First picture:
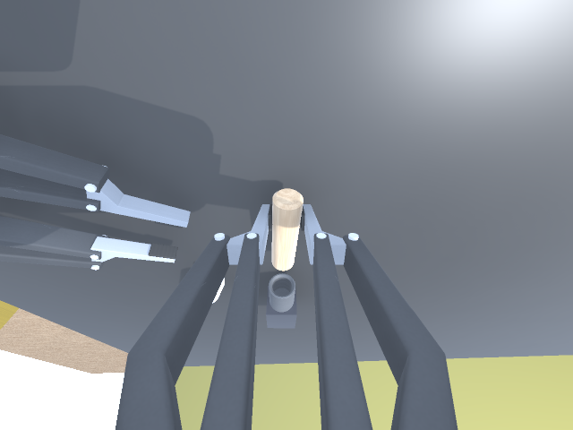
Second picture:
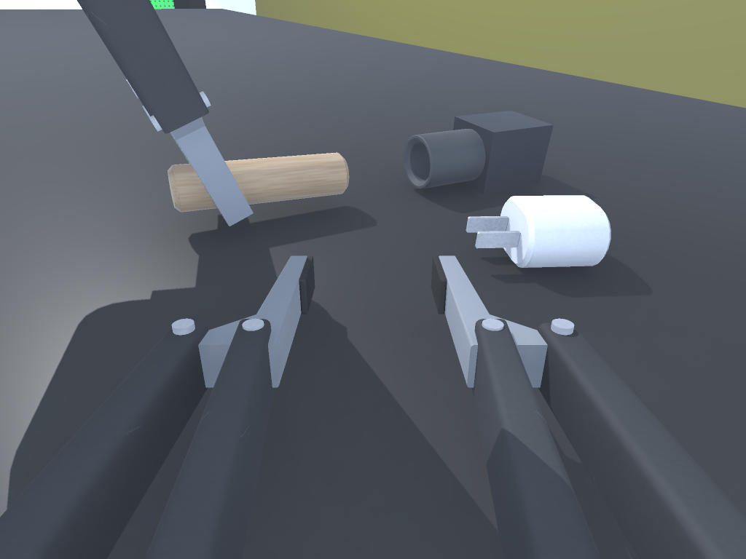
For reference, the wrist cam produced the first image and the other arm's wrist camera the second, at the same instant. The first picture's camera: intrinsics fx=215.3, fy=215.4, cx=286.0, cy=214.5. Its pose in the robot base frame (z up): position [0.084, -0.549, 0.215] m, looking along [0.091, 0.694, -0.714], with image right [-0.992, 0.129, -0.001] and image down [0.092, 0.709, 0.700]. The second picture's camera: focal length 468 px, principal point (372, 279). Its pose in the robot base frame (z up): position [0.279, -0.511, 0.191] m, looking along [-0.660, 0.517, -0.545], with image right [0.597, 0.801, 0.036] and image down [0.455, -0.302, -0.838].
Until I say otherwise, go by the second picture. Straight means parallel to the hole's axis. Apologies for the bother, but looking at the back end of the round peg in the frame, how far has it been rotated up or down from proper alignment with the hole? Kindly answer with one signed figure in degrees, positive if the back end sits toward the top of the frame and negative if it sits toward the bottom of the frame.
+3°
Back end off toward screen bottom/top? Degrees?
Toward screen top, 3°
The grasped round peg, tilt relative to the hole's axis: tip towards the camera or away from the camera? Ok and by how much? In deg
Towards, 1°
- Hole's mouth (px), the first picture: (282, 285)
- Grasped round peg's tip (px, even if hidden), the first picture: (282, 262)
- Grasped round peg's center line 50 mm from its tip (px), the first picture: (286, 222)
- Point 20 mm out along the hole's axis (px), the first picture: (282, 274)
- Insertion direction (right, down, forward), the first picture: [-0.03, 0.71, 0.70]
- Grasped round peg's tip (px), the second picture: (342, 173)
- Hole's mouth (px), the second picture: (416, 162)
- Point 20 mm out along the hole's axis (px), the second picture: (381, 167)
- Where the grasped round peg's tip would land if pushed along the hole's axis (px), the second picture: (416, 162)
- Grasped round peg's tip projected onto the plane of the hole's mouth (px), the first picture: (282, 285)
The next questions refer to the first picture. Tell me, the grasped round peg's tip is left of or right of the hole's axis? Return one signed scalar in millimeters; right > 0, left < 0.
0.0
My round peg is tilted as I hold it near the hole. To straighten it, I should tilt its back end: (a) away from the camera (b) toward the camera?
a
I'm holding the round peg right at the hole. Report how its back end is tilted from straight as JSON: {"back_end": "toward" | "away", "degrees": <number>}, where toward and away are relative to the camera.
{"back_end": "toward", "degrees": 2}
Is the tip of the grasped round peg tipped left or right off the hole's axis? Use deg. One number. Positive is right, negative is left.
-2
